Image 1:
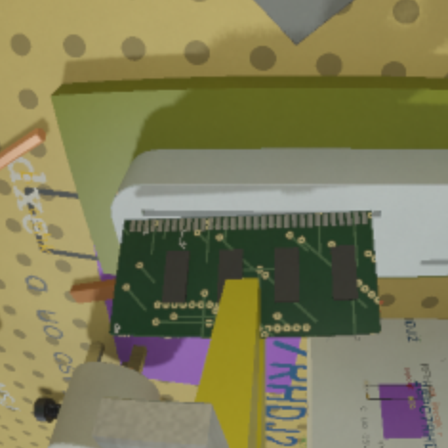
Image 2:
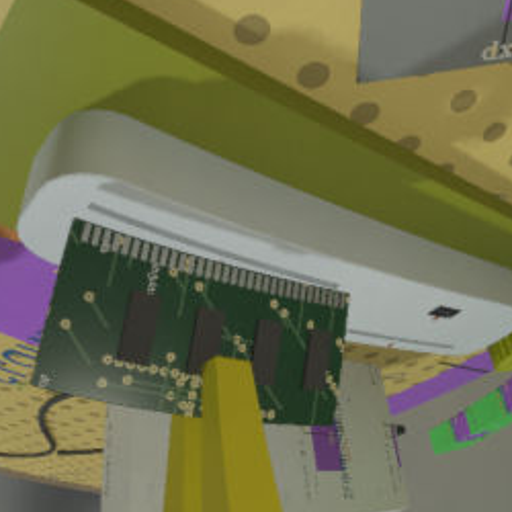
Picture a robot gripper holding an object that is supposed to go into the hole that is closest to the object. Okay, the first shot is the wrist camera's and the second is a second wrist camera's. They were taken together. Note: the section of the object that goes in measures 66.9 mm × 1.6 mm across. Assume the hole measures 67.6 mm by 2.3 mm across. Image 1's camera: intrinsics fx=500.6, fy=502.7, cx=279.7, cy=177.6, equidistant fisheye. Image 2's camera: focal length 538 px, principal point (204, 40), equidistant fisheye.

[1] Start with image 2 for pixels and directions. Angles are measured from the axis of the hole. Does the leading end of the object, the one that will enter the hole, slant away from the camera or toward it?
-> toward
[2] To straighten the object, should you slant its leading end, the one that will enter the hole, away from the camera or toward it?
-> away
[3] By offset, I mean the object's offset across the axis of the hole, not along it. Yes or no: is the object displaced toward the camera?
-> Yes
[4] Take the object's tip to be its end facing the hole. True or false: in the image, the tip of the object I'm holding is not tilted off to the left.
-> True
